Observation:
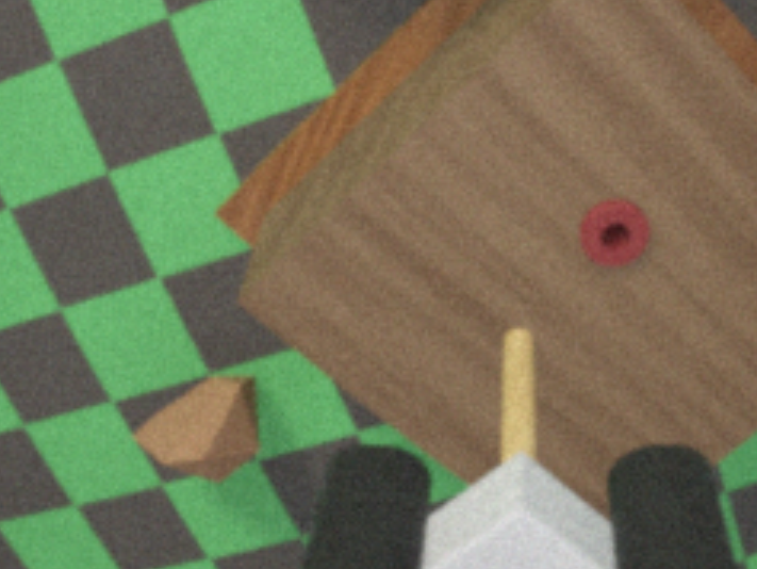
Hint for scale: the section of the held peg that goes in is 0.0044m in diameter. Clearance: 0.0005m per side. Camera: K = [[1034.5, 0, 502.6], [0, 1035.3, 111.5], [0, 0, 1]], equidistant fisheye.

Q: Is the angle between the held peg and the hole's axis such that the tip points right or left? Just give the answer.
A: right

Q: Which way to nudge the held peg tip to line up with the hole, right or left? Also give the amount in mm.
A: right, 20.1 mm

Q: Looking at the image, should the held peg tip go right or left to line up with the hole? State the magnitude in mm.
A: right, 20.1 mm

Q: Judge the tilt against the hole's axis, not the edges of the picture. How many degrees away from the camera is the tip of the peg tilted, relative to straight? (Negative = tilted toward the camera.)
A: 2°

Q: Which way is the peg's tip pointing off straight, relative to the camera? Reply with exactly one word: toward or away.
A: away

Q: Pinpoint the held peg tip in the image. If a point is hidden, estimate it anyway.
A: (519, 341)

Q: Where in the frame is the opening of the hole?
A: (615, 236)

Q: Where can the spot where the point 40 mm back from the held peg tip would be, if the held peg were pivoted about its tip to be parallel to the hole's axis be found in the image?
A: (549, 513)

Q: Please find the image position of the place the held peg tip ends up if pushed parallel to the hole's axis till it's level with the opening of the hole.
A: (502, 247)
